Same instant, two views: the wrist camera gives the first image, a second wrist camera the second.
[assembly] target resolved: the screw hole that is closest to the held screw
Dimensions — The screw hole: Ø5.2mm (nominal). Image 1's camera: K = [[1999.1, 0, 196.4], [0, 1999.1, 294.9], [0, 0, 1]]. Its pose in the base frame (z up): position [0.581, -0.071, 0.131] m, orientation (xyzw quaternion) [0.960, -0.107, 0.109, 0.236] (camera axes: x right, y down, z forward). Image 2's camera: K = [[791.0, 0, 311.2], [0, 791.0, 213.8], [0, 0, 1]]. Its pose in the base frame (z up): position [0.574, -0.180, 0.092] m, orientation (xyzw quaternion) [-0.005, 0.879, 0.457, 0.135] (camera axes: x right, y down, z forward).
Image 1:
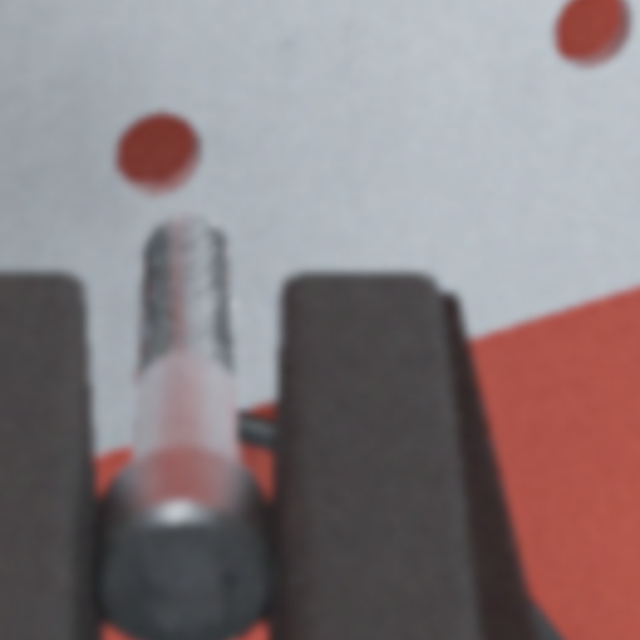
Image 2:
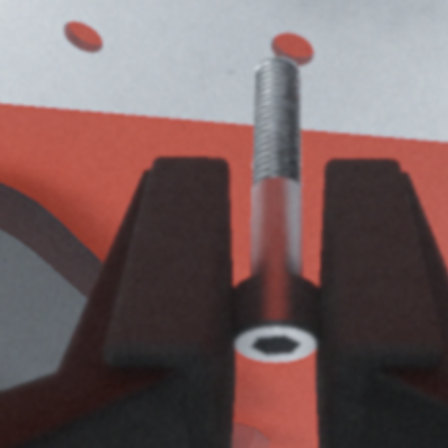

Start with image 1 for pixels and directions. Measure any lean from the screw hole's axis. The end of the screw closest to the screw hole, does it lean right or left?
It leans right.
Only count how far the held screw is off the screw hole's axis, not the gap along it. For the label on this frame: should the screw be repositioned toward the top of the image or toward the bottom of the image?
Top
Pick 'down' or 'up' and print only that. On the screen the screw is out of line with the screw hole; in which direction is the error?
down
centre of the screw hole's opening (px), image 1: (158, 154)
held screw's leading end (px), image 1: (186, 252)
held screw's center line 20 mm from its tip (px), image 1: (185, 440)
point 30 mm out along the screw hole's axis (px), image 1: (322, 402)
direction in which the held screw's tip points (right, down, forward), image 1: [0.00, -0.45, 0.89]
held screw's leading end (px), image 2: (277, 72)
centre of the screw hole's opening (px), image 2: (292, 49)
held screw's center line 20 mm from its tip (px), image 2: (276, 228)
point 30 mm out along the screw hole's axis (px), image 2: (211, 269)
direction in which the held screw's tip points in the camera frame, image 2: [-0.02, -0.83, 0.56]
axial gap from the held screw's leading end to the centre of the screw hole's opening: 6.8 mm
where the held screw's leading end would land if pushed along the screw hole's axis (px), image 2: (294, 29)
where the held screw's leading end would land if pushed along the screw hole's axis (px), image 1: (157, 205)
